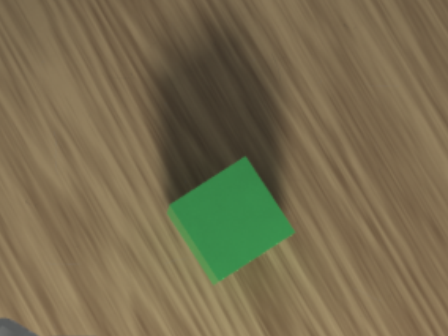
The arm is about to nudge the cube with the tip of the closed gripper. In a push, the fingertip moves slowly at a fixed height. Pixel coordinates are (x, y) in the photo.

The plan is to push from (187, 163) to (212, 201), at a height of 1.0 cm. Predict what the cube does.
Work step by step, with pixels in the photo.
In the photo, it goes mostly down.
The center of mass is at (229, 222). Projected to the push's height, it's at (226, 225).
The push's line passes through the center of mass.
Pushing down, through the center of mass, slides it with almost no turn.
Answer: It slides along with almost no turn.
